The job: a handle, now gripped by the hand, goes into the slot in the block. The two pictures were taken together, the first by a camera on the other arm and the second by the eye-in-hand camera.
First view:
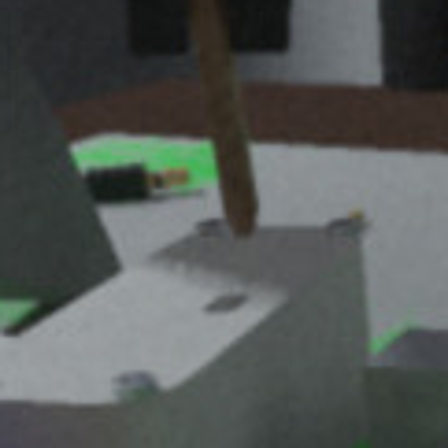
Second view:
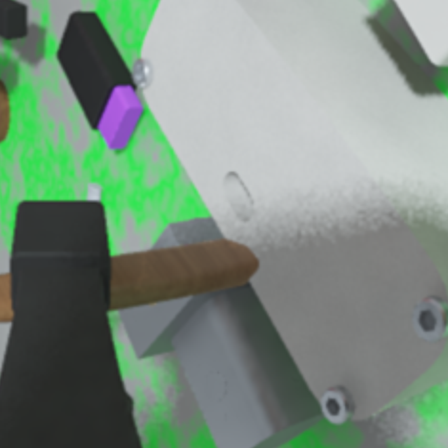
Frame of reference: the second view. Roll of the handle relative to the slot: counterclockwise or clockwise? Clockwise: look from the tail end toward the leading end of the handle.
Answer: Counterclockwise
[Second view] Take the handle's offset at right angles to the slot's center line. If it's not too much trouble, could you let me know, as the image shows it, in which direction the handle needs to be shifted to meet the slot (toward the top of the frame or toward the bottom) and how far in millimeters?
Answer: Toward the top of the frame, 12.0 mm
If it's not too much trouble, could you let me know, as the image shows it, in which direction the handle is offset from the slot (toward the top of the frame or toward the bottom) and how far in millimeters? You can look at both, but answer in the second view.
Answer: Toward the bottom of the frame, 12.0 mm
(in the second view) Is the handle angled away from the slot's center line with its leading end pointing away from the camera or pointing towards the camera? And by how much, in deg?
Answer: 4° away
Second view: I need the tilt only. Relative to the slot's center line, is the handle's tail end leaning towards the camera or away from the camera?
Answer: Towards
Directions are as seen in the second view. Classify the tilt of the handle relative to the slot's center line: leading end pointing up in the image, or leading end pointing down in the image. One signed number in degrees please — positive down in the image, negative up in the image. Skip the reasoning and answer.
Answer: 1
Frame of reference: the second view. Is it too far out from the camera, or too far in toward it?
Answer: Too far in toward the camera, 10.6 mm.
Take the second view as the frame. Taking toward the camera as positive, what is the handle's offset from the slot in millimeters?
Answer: 10.6 mm
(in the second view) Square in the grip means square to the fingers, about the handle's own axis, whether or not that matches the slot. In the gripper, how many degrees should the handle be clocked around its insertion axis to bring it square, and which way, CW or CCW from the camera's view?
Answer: 16° CCW
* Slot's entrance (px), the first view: [226, 303]
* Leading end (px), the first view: [245, 233]
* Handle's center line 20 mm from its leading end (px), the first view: [226, 119]
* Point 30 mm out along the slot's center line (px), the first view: [205, 125]
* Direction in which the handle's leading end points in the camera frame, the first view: [0.16, 0.93, 0.34]
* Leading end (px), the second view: [248, 258]
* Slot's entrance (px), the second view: [238, 196]
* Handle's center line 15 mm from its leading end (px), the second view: [183, 270]
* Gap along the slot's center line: 8.0 mm
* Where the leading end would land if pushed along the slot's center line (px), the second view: [281, 251]
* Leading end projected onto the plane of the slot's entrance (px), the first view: [250, 276]
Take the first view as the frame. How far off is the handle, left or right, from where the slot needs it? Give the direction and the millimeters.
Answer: 4.6 mm right
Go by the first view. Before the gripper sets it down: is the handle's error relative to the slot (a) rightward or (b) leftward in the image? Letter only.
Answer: a
